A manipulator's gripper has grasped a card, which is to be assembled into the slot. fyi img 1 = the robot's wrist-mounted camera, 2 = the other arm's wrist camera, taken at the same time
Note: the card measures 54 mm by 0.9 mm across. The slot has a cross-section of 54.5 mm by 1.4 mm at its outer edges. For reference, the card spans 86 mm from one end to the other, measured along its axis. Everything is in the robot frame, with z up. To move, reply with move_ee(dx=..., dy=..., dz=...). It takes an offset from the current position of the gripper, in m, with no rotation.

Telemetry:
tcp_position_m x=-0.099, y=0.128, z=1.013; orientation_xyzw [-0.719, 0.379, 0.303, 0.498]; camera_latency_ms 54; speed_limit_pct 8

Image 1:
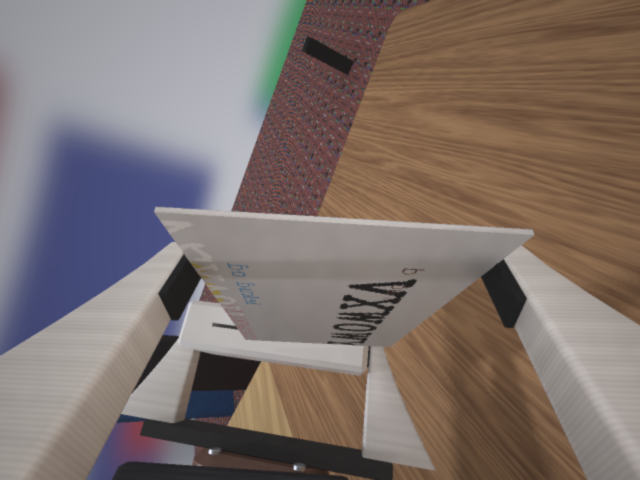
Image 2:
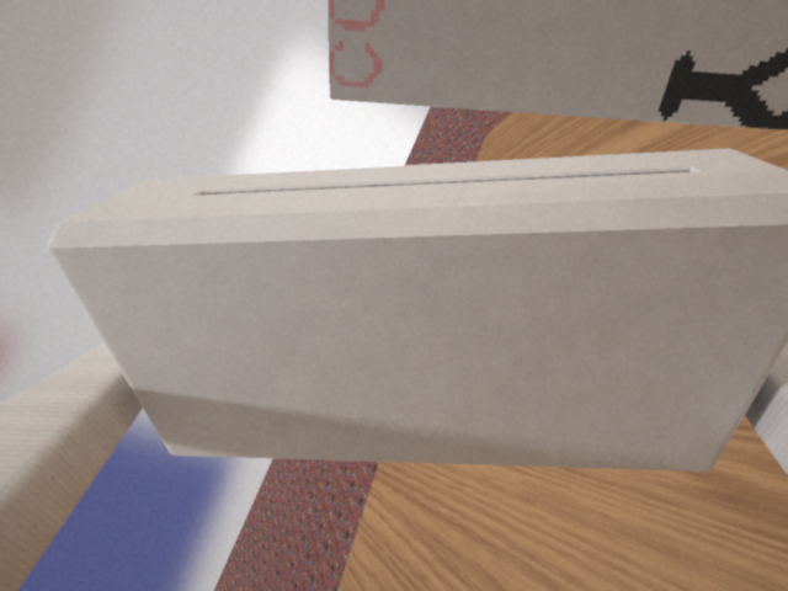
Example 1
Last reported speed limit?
8%
